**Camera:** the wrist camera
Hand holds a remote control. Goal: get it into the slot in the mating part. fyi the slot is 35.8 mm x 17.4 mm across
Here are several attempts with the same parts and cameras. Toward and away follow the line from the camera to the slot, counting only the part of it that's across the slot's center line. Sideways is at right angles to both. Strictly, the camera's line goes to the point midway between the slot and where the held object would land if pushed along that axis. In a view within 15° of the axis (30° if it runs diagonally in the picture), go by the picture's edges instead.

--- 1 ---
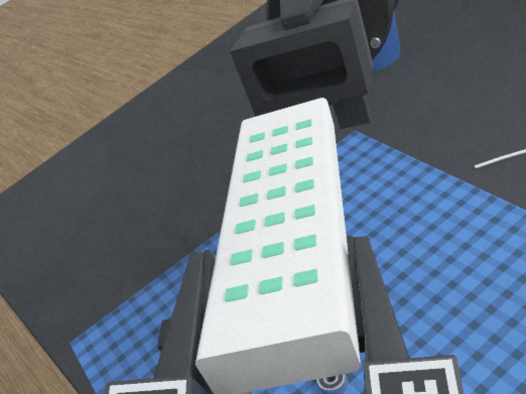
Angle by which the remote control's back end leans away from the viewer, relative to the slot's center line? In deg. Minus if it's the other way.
-6
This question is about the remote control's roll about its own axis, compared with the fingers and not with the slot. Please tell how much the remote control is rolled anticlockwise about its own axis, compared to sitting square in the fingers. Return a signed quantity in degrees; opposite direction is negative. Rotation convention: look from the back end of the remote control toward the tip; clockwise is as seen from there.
10
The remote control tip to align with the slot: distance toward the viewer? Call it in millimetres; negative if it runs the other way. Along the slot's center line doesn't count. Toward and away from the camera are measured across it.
4
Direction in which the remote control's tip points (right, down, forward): [0.01, -0.61, 0.79]

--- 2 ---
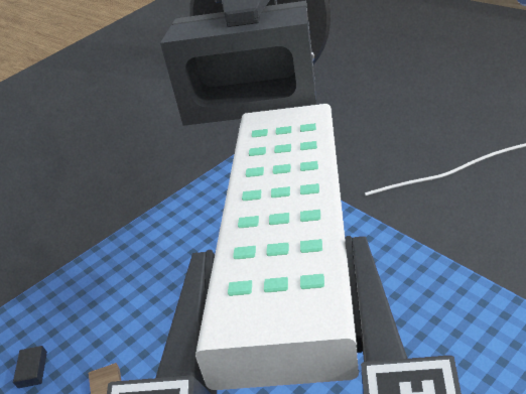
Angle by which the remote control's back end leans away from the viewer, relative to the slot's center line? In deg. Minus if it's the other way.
0
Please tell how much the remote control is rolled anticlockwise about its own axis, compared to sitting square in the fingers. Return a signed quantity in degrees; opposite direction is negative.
0
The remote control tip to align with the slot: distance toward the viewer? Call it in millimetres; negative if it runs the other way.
13
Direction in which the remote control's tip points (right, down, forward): [0.01, -0.61, 0.79]

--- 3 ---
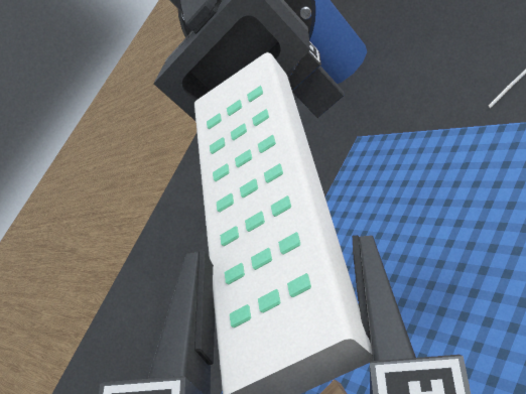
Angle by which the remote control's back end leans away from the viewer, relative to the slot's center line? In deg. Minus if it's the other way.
9
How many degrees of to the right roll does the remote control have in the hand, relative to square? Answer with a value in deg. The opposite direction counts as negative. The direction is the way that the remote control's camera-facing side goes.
-24
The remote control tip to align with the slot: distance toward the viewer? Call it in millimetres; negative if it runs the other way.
3
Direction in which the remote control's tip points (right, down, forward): [-0.17, -0.74, 0.65]

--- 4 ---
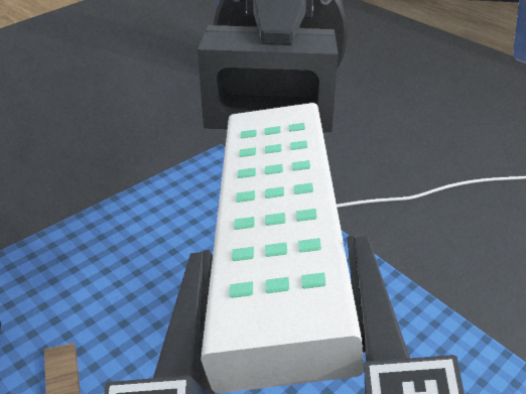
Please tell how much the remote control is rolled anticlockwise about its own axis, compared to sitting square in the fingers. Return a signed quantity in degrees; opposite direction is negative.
0
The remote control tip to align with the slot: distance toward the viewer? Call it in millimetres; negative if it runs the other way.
7
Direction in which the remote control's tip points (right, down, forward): [-0.04, -0.61, 0.79]

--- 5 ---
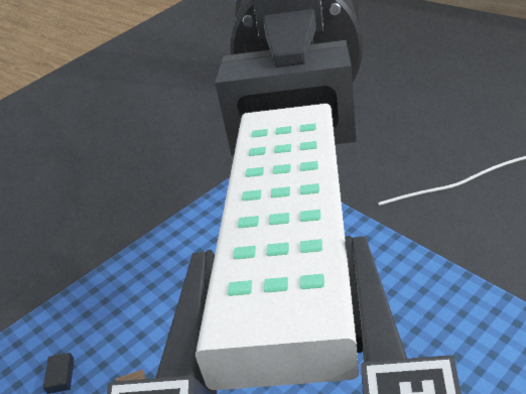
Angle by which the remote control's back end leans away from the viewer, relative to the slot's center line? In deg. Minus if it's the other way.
0
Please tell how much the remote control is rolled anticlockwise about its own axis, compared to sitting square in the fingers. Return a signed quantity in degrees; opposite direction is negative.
0
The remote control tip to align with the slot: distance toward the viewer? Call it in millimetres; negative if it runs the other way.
0
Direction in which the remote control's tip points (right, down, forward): [0.01, -0.61, 0.79]

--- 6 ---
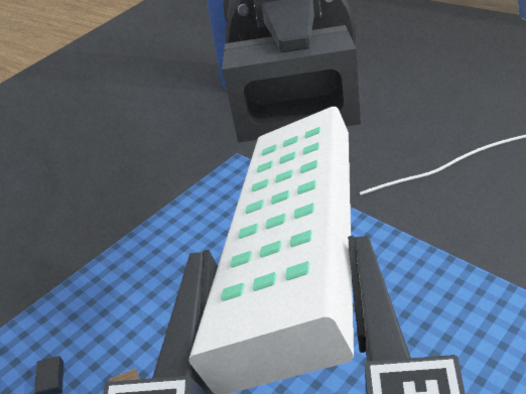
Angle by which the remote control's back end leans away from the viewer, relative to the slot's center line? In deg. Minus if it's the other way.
-5
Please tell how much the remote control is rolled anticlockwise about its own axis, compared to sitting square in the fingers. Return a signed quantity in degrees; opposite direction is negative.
17
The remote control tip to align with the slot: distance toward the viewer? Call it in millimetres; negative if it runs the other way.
8
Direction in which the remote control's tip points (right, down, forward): [0.07, -0.56, 0.82]

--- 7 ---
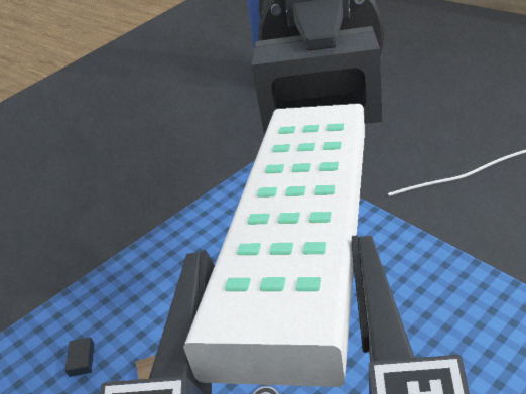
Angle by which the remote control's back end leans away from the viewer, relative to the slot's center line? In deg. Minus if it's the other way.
0
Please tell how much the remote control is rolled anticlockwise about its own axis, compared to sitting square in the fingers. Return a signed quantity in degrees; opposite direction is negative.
0
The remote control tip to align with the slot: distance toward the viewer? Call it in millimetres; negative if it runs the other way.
-1
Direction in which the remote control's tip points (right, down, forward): [0.14, -0.62, 0.77]

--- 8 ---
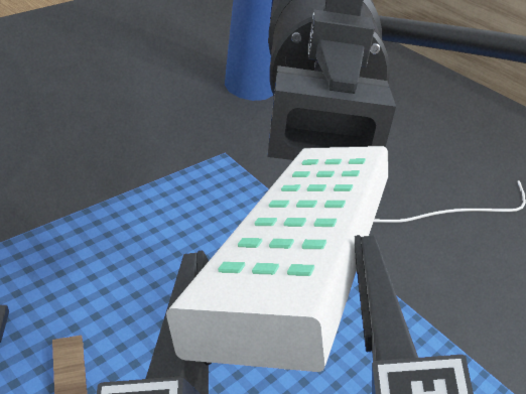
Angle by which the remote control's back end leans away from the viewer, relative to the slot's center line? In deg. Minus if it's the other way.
-12
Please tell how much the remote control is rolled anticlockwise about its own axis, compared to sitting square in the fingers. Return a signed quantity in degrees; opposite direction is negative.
-1
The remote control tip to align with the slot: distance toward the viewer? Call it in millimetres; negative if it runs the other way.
-2
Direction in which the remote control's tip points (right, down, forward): [0.26, -0.44, 0.86]
